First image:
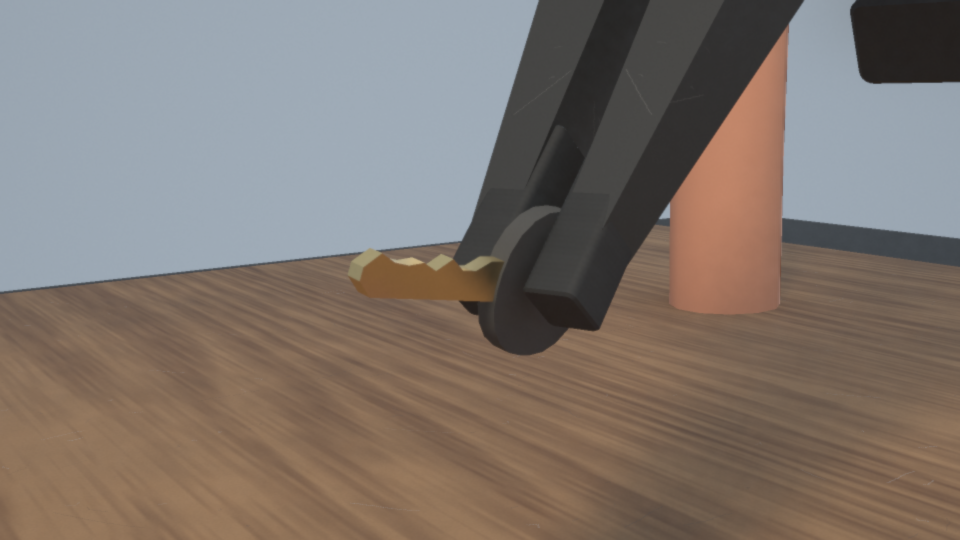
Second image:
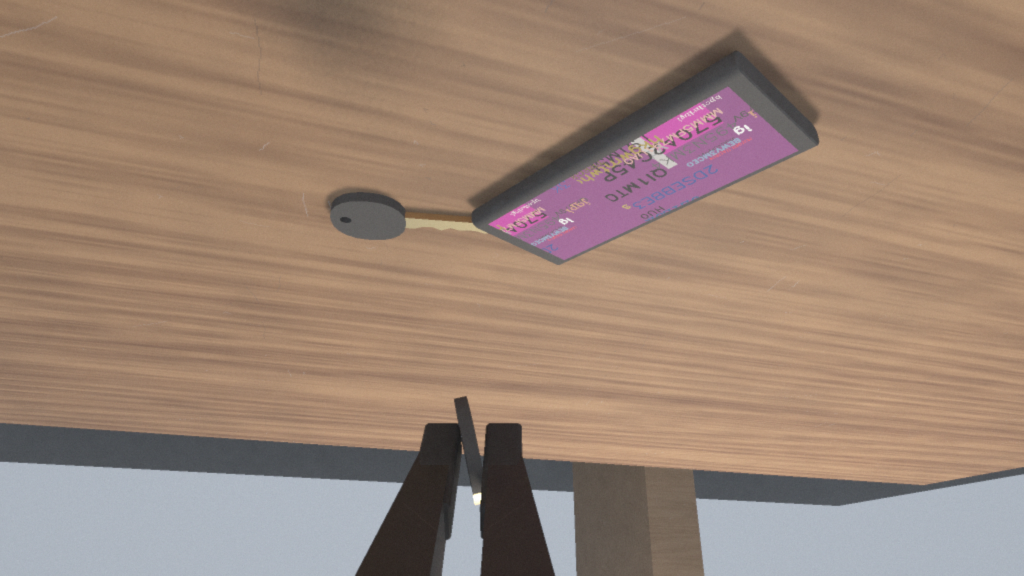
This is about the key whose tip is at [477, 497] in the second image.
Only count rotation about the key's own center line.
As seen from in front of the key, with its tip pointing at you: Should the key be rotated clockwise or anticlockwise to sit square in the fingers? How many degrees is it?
13.7° anticlockwise
